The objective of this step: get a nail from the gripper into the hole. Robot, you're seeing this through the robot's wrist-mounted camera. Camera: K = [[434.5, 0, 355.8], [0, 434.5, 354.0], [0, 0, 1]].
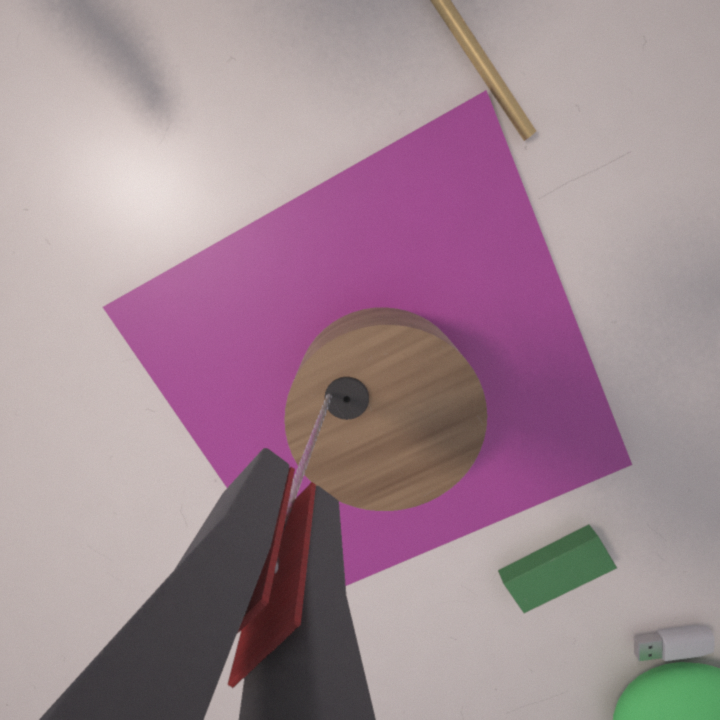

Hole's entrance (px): (346, 399)
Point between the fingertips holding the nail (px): (280, 498)
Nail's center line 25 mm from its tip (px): (318, 424)
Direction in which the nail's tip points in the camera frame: [0.07, -0.25, 0.96]
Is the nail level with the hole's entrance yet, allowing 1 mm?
Yes
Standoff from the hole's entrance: 0.000 m
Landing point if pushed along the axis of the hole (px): (330, 393)
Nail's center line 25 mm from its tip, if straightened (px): (324, 426)
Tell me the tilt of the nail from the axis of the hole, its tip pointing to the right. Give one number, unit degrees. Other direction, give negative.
4.0
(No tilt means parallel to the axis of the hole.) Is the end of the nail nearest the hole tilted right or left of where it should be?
right
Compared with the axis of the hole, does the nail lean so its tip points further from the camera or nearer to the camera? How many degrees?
0.8° further
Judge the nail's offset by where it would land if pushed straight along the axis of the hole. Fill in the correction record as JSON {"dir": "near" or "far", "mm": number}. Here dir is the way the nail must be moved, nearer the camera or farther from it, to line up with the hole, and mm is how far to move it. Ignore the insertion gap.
{"dir": "far", "mm": 1}
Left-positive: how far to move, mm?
-6 mm
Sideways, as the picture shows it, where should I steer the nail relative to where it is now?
Further right
